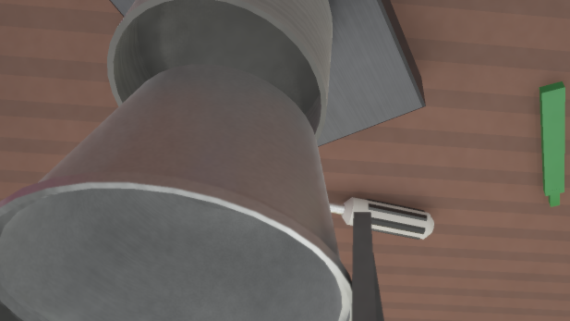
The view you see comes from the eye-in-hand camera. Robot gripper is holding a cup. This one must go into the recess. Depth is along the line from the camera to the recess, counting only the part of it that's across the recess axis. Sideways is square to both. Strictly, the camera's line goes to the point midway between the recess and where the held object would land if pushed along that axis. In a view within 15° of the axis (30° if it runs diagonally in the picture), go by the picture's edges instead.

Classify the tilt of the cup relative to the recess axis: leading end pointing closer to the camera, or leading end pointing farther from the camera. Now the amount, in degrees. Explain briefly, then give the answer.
Leading end at (225,148)
30 mm back along its center line: (197,247)
If it were straight, that would be at (197,247)
The difference has a component of 0.0 px closer to the camera
At about 2.99 px/mm, that's 0.0 / 2.99 = 0.0 mm
Its rear end leans asin(0.0 / 30) = 0° that way
Answer: 0 degrees

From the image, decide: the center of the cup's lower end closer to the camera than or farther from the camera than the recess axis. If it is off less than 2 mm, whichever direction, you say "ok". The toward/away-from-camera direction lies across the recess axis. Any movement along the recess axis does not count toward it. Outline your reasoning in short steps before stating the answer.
Leading end at (225,148), recess at (221,100)
Gap along the axis ≈ 9.1 mm
Pushed straight in, it lands at (232,124)
Its miss has a component of 19.1 px farther from the camera
Scale that way ≈ 3.23 px/mm
Offset = 19.1 / 3.23 = 5.9 mm
Answer: Farther
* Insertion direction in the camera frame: [0.00, -0.77, 0.64]
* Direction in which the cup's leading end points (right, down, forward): [0.00, -0.77, 0.64]
